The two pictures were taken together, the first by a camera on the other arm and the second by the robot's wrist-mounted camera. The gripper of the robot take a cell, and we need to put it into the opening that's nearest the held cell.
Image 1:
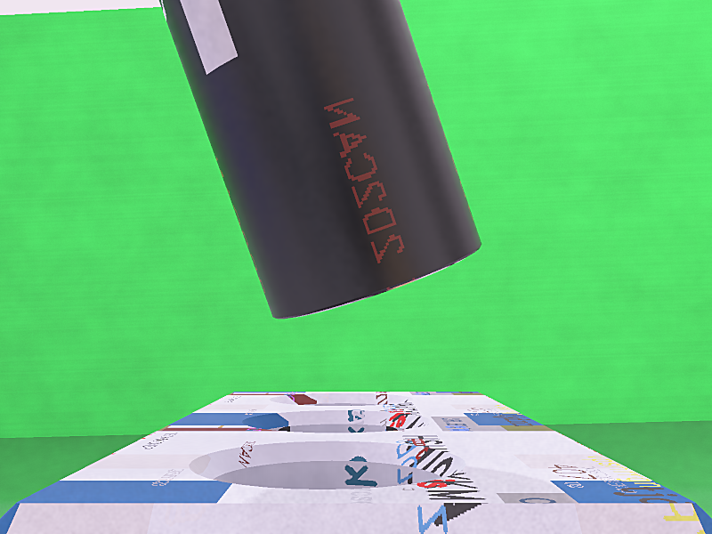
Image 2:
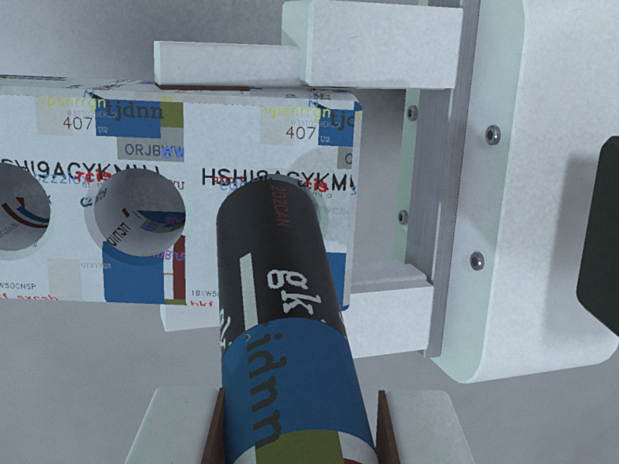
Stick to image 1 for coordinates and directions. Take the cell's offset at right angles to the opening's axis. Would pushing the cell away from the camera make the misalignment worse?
Yes
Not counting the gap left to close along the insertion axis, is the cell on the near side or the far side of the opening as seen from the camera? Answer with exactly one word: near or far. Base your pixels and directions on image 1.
far
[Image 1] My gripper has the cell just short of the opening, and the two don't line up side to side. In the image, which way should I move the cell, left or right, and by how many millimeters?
Left, 4.6 mm
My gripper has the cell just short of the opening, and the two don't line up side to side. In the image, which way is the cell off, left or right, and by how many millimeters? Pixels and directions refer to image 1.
Right, 4.6 mm
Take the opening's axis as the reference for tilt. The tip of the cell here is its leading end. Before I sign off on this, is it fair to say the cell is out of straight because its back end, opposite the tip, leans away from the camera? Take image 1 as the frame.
No
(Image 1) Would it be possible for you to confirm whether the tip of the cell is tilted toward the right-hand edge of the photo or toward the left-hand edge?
It is tilted toward the right-hand edge.
